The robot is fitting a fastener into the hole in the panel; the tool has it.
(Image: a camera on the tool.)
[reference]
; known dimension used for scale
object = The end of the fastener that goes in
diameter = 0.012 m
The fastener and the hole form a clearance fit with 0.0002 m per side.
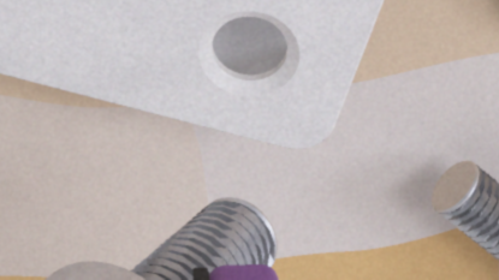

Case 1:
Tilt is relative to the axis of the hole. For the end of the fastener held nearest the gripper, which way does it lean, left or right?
left

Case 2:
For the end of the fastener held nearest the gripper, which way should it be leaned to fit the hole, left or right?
right

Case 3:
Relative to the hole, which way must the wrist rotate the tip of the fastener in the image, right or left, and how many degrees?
Left, 23 degrees

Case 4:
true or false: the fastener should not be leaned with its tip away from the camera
true

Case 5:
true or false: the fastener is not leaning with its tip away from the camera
false
